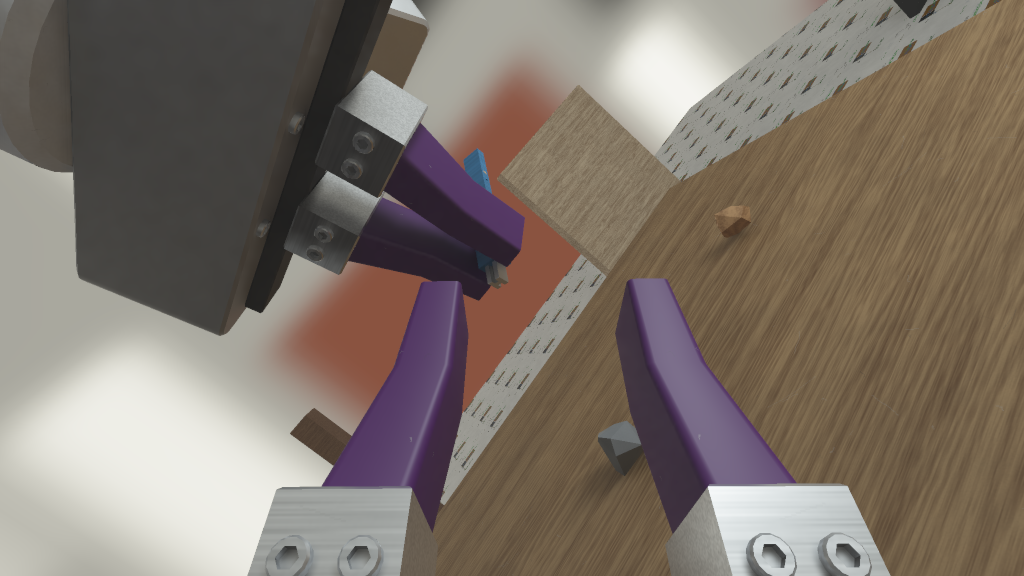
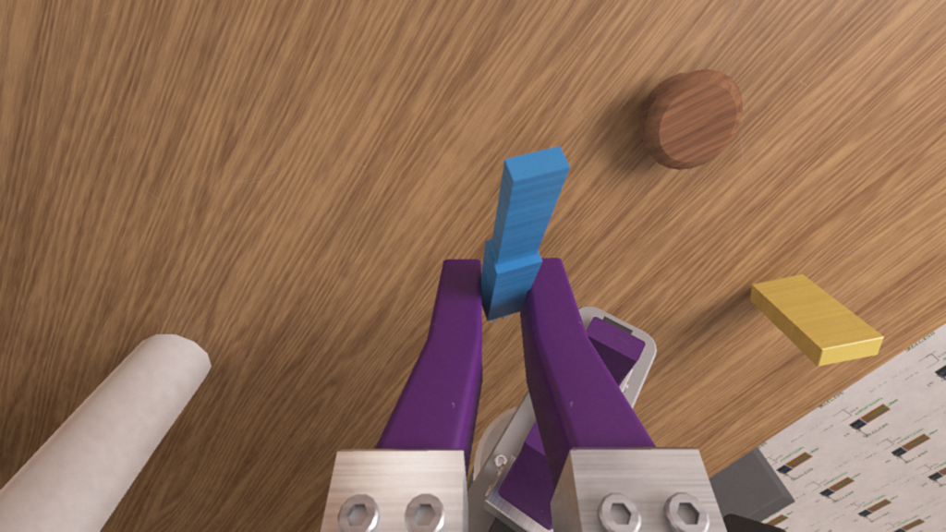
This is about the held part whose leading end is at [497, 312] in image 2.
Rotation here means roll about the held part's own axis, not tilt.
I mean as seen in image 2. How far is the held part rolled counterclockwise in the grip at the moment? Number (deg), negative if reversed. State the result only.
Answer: +17.2

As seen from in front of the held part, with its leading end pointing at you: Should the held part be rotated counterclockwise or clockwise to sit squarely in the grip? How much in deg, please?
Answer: 17.2° counterclockwise

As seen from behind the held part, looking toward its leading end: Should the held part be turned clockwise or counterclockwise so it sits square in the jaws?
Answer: clockwise

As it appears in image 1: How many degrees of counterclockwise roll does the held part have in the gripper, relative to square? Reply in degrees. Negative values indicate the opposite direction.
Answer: -17.2
